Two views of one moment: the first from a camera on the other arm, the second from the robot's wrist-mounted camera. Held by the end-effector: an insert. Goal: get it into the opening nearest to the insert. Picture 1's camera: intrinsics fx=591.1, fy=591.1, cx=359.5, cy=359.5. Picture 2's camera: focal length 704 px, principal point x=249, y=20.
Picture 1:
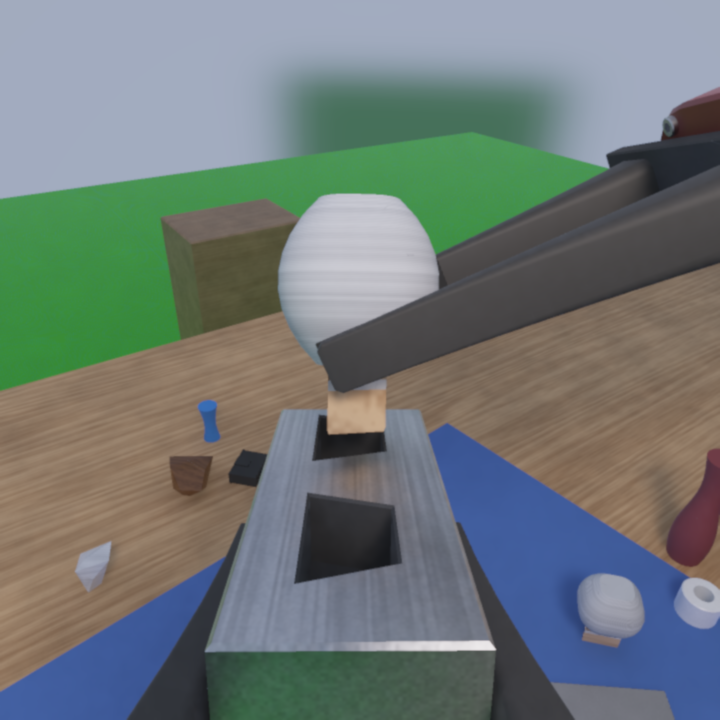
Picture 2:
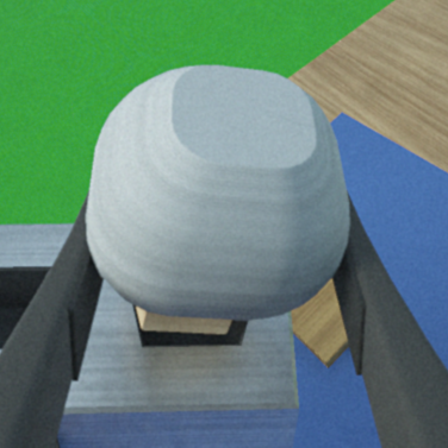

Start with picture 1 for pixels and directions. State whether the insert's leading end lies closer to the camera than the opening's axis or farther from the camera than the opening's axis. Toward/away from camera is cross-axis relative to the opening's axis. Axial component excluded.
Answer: Closer

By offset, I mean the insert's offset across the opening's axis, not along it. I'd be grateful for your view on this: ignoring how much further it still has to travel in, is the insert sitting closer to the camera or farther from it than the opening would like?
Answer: closer

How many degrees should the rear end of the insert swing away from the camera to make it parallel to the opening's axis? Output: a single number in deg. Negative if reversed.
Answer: -11

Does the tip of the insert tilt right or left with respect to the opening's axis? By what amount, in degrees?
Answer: Left, 1 degree

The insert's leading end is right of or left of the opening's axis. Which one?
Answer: Right

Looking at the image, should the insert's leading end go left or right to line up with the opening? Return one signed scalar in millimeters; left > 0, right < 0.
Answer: 1.2
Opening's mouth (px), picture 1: x=350, y=435
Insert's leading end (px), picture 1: x=355, y=424
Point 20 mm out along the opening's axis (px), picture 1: x=350, y=356
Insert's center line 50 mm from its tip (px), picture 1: x=358, y=212
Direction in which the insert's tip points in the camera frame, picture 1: [-0.02, 1.00, 0.08]
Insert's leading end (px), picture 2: x=184, y=299
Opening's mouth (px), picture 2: x=193, y=303
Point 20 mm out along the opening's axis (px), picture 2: x=190, y=243
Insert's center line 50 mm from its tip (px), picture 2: x=240, y=124
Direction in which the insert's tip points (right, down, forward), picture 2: [-0.22, 0.75, 0.62]
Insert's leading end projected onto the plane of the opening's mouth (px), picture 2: x=184, y=309
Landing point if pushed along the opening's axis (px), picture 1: x=355, y=438

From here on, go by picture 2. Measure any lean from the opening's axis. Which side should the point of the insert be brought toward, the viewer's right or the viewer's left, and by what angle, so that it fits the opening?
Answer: The viewer's right, 11°

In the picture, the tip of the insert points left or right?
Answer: left
